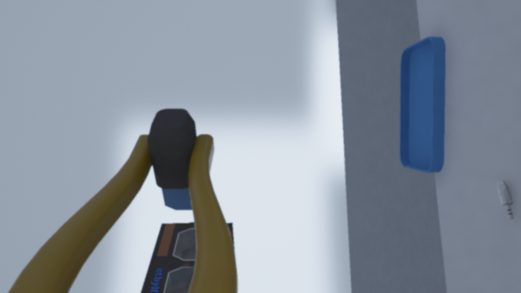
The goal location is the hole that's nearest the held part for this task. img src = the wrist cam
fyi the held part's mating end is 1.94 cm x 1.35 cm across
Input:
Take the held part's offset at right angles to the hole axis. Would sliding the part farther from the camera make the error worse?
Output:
Yes

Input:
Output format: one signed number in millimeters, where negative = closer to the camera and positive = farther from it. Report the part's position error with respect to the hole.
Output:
2.5
